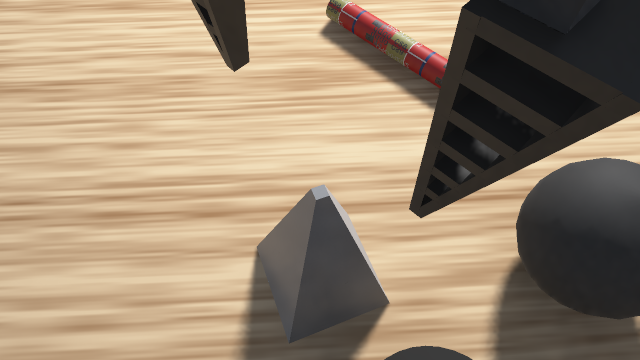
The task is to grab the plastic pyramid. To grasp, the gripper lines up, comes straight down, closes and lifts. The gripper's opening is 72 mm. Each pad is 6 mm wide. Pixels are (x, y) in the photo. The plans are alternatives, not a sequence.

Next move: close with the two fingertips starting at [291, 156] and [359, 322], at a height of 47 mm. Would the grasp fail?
No.

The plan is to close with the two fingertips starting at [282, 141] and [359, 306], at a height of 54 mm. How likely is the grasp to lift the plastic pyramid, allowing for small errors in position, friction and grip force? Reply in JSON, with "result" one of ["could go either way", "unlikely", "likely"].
{"result": "likely"}

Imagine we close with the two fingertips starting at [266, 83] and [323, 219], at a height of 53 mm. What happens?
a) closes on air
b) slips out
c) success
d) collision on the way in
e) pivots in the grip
d
